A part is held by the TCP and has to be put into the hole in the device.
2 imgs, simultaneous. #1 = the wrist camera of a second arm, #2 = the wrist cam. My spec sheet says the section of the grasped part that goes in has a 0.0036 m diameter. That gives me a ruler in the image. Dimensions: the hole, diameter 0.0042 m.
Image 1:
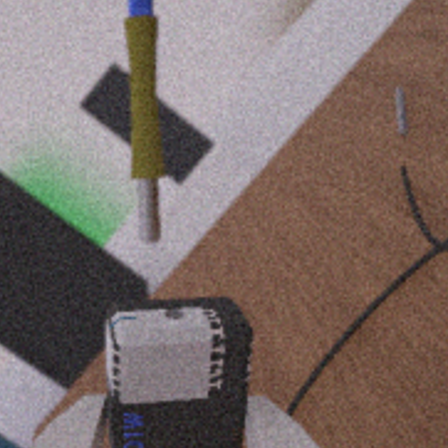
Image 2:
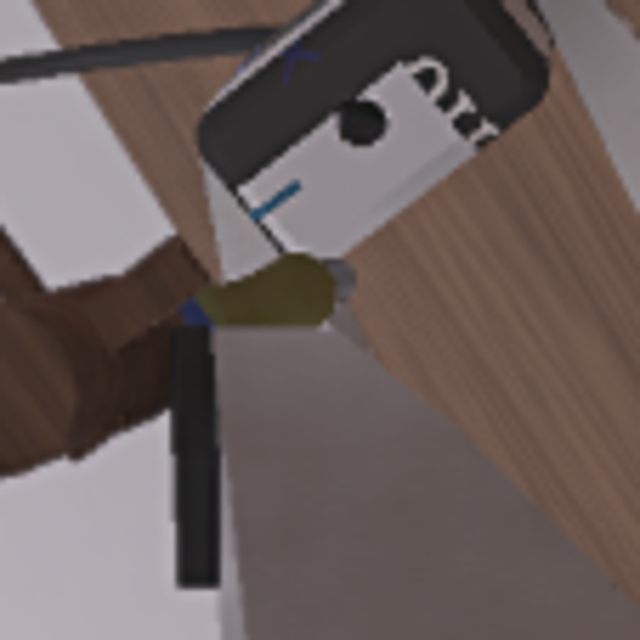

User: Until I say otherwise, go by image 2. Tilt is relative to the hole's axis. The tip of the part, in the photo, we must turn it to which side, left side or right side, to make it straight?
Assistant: left
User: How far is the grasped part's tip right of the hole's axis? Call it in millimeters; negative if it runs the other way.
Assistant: -0.3
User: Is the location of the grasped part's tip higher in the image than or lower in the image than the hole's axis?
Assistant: lower
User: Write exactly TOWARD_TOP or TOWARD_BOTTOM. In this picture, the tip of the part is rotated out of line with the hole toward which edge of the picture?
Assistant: TOWARD_BOTTOM
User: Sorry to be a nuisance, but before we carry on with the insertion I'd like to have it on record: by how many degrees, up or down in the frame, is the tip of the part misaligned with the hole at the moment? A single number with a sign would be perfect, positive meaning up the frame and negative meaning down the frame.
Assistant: -8.6°
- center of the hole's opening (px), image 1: (174, 313)
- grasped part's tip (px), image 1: (150, 242)
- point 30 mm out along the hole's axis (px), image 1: (180, 162)
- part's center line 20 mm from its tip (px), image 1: (145, 126)
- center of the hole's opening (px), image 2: (361, 122)
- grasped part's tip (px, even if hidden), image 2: (336, 280)
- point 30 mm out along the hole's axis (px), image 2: (326, 200)
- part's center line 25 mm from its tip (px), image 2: (243, 310)
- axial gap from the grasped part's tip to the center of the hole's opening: 17.7 mm
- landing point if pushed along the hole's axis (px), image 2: (356, 229)
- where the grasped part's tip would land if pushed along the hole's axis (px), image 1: (149, 331)
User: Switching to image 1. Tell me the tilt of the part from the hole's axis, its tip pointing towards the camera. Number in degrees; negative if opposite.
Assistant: 12.2
